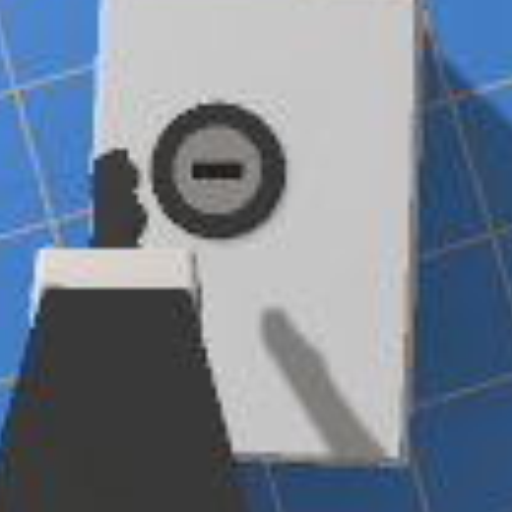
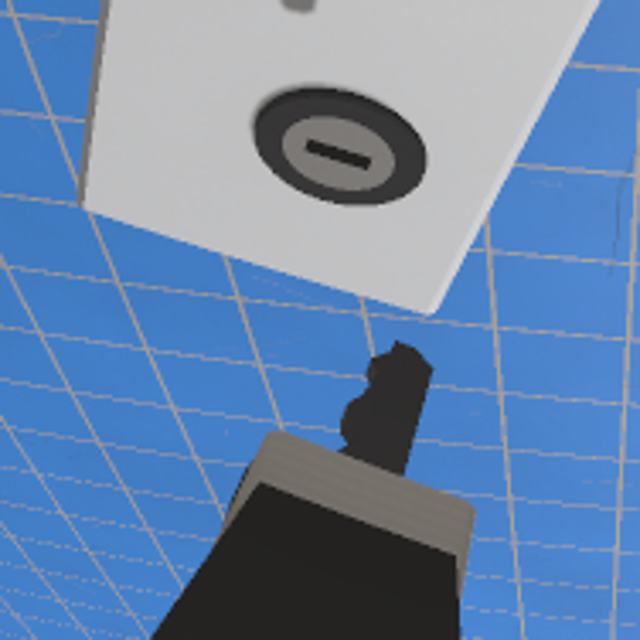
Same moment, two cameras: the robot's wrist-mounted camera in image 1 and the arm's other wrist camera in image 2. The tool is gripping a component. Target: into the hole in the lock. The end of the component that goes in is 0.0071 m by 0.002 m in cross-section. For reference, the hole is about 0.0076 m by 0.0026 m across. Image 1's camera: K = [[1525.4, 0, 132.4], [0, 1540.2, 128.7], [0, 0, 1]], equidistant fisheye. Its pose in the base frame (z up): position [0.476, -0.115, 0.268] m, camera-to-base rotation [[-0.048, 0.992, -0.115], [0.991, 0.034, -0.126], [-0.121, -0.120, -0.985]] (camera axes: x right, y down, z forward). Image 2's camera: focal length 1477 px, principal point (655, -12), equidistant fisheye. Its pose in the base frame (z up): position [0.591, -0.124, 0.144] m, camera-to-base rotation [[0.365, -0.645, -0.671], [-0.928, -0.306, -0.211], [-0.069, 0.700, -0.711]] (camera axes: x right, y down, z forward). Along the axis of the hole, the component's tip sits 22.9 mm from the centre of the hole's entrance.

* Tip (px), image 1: (119, 156)
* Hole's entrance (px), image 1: (217, 170)
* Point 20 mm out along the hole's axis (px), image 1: (207, 156)
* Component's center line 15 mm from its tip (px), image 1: (119, 211)
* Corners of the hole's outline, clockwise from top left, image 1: (192, 160), (243, 162), (242, 179), (191, 177)
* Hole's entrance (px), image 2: (338, 154)
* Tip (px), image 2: (402, 351)
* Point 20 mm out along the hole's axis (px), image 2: (300, 301)
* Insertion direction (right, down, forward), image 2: [0.07, -0.70, 0.71]
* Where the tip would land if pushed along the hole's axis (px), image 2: (437, 181)
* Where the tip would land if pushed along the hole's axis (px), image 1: (139, 171)
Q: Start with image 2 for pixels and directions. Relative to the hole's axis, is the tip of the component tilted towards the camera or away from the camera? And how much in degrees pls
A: 33.7° away
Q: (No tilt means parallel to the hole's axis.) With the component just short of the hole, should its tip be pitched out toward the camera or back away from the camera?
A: Out toward the camera
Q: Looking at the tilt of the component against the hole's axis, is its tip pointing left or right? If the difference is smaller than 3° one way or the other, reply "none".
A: Right
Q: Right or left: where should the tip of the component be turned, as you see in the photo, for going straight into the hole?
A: left
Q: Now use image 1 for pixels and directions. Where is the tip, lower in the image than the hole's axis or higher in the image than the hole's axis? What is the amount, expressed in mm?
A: 0 mm
